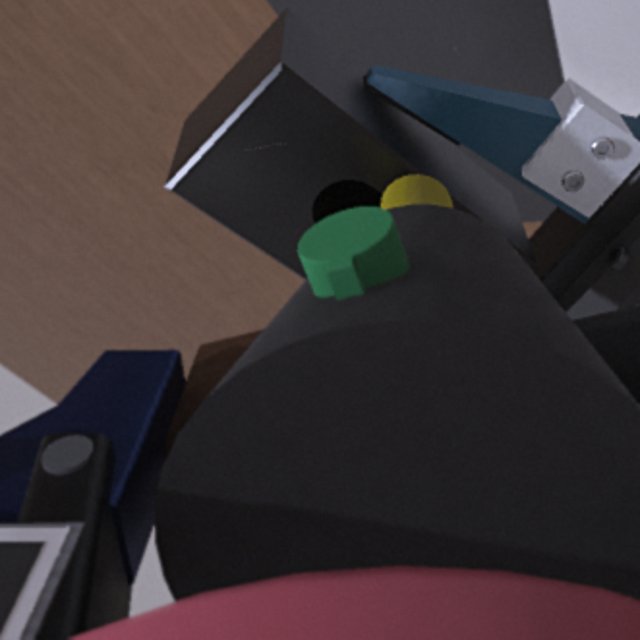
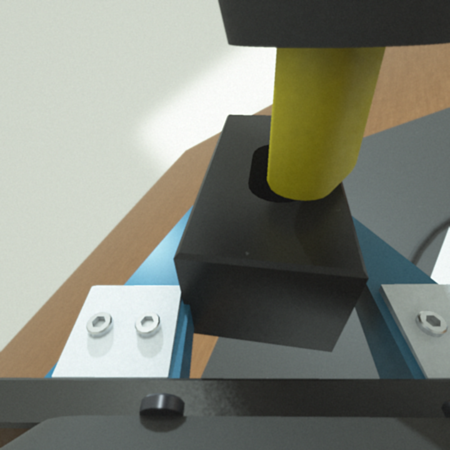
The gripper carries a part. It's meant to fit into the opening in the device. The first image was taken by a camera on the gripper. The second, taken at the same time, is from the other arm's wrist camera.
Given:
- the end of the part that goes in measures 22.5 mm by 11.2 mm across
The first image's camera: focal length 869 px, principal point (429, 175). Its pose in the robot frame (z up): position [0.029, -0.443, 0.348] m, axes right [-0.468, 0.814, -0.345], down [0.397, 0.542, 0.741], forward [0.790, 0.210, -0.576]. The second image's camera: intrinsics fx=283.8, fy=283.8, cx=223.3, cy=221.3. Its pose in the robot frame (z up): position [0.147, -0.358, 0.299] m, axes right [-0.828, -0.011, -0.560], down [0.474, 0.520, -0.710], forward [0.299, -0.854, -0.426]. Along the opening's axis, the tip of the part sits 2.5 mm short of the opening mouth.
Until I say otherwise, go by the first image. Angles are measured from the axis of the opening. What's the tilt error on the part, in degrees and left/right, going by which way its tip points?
5.2° right
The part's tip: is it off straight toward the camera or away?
Away, by 5.2°.
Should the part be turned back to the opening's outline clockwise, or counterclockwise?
counterclockwise
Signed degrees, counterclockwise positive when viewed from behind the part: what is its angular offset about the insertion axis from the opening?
-30.1
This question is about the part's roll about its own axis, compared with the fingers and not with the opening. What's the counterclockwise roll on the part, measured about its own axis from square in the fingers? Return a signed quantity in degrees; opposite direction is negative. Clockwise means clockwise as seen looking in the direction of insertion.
+15.3
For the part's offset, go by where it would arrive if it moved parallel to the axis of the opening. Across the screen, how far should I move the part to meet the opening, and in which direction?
8 mm to the left
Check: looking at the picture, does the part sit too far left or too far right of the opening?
Too far right
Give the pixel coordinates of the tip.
(426, 232)
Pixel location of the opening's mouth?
(374, 230)
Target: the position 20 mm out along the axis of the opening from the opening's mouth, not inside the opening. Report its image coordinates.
(382, 307)
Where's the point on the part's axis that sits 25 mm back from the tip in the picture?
(426, 323)
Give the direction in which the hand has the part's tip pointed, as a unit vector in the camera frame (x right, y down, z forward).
[-0.01, -0.44, 0.90]
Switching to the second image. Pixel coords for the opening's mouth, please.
(278, 169)
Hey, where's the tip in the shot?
(312, 174)
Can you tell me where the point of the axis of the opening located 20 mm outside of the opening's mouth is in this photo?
(290, 63)
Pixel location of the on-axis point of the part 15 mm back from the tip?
(327, 88)
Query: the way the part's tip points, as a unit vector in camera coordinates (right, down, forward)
[0.02, 0.83, 0.56]
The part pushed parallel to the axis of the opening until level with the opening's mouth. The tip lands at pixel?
(310, 185)
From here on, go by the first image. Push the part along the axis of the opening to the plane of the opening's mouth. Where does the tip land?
(424, 224)
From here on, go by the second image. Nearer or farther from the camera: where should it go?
farther
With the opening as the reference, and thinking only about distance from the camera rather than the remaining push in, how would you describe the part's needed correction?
Further from the camera
